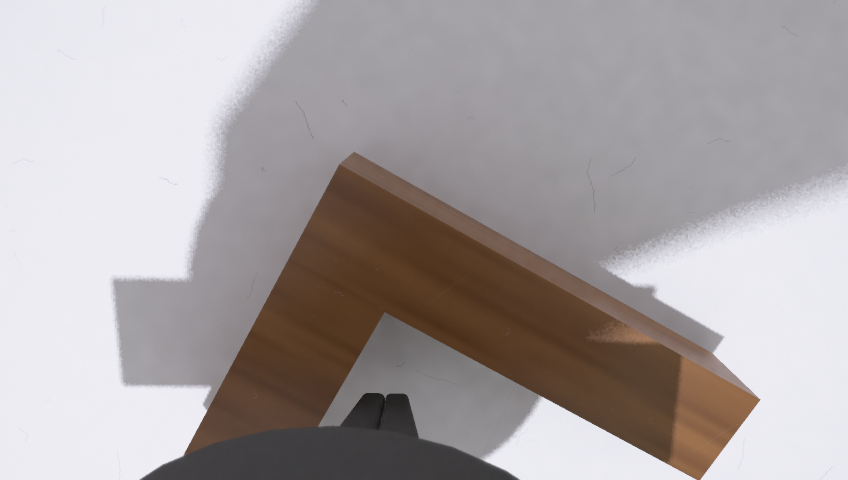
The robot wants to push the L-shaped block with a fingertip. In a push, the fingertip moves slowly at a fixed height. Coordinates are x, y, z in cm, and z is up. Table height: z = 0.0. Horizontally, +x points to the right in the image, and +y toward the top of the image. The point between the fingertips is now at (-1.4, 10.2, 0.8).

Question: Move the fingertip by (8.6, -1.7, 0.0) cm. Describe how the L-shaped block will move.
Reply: It slides along with almost no turn.

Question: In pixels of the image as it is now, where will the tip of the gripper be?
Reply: (751, 470)

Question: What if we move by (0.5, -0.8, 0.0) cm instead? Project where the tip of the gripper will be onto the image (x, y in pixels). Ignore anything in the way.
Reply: (406, 432)

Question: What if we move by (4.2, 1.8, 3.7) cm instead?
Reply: (615, 410)

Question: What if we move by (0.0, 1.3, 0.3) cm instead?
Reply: (383, 357)

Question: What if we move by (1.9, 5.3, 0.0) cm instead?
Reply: (469, 173)

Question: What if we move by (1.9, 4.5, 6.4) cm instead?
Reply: (503, 308)
